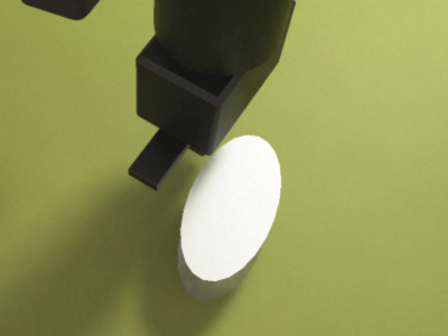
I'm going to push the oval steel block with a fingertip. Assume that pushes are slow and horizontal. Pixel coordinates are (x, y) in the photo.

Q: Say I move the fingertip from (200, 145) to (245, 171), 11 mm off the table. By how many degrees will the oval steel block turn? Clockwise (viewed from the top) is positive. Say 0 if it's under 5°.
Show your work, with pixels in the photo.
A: In the photo, it goes mostly right.
The center of mass is at (228, 217). Projected to the push's height, it's at (227, 221).
The push's line passes above the center of mass.
Pushing right, above the center of mass, turns it clockwise.
Answer: 26
